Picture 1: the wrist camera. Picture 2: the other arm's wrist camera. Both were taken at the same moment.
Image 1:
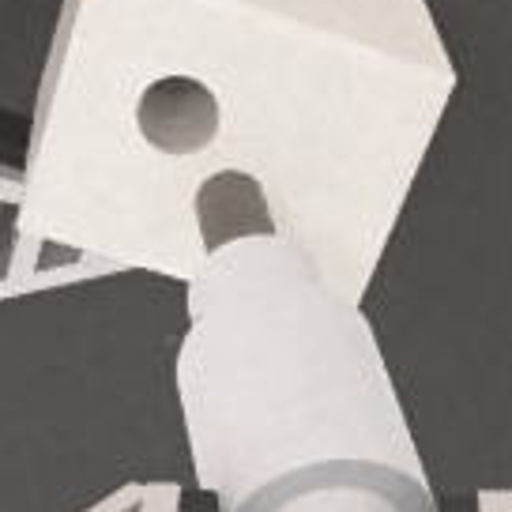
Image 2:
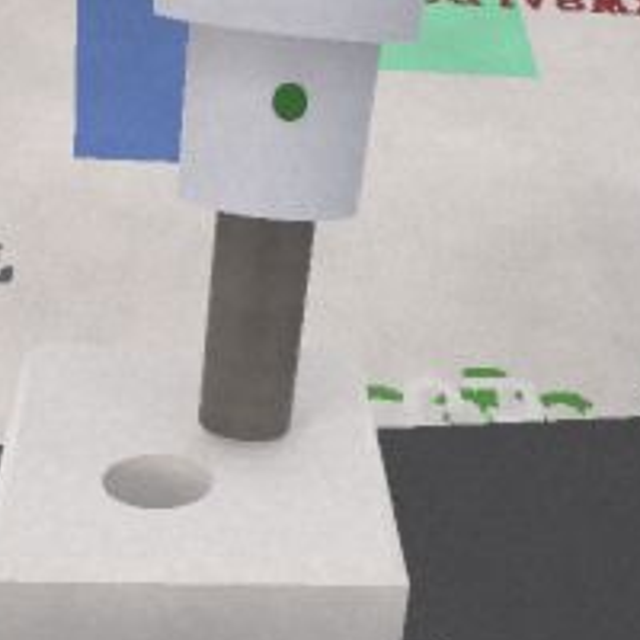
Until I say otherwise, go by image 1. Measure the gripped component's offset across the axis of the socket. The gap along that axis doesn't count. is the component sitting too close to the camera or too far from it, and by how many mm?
too far from the camera, 7.7 mm

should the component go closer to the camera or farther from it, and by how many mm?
closer to the camera, 7.7 mm

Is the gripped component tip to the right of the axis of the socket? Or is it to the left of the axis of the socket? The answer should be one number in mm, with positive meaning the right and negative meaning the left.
4.0

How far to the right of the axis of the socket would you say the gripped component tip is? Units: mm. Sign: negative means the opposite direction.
4.0

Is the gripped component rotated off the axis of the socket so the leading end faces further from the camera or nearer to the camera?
nearer
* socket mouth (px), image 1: [178, 115]
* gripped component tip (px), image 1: [228, 200]
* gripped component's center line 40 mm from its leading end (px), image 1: [315, 497]
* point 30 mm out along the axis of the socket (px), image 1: [183, 277]
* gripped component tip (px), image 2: [243, 426]
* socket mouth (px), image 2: [157, 480]
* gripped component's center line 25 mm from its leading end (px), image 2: [287, 14]
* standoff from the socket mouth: 0.6 mm
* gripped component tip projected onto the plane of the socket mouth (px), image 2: [243, 434]
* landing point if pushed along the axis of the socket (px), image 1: [228, 197]
